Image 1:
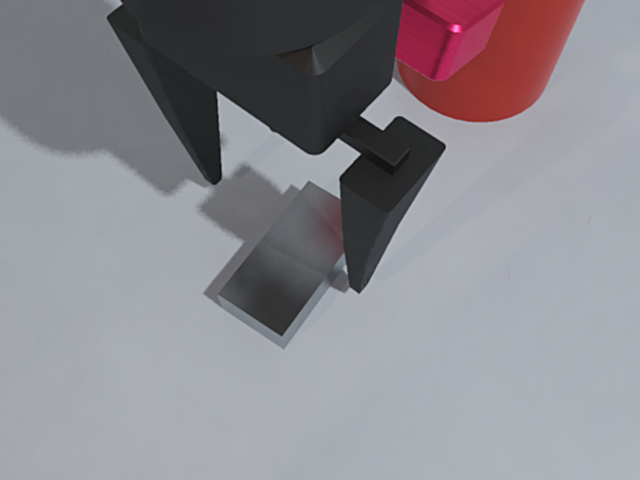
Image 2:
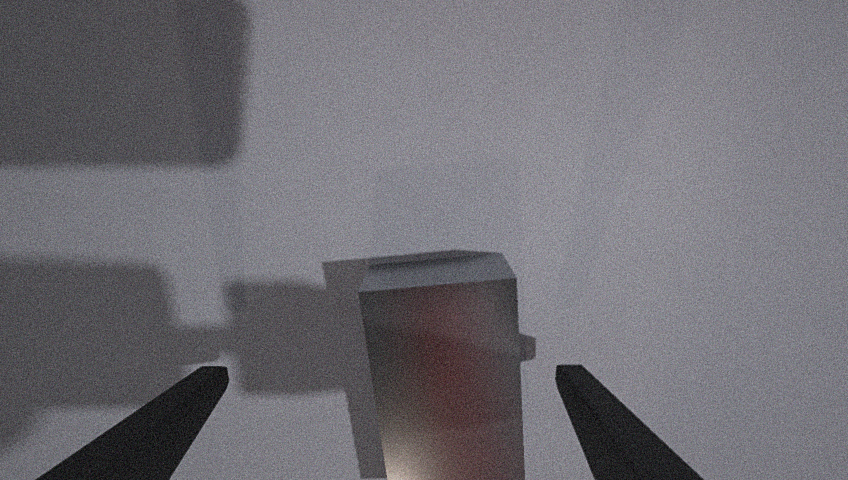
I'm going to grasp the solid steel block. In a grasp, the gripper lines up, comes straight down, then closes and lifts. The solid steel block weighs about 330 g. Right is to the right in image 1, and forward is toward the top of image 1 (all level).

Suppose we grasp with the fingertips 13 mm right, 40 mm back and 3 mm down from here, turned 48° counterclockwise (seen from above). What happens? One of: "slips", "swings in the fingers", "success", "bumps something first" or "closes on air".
slips
